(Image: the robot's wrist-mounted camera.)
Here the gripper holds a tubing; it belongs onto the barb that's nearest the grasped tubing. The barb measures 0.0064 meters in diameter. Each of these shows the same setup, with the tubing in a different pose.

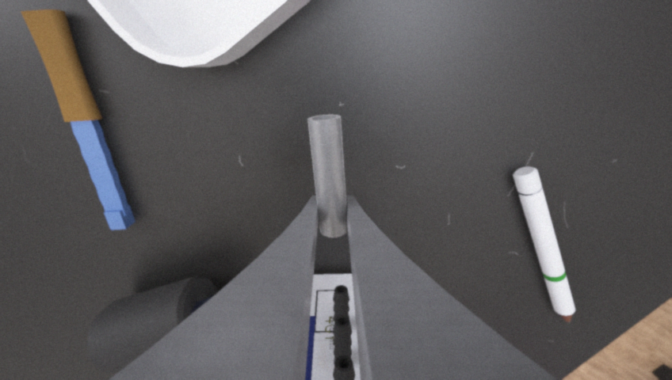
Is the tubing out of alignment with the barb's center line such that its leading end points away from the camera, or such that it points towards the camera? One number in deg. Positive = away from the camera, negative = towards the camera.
2

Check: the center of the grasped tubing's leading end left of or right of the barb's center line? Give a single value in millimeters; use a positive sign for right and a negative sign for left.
-2

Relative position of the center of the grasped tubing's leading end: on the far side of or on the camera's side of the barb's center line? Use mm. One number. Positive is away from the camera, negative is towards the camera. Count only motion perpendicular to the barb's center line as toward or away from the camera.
-1

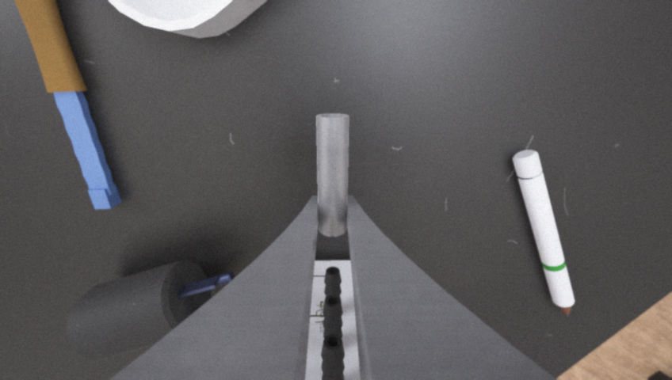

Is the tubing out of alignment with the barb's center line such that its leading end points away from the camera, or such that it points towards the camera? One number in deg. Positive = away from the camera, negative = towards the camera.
0

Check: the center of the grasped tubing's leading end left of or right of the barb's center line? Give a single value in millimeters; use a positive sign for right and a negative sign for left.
0

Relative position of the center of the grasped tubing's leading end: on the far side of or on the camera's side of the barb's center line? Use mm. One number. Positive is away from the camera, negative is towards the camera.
0
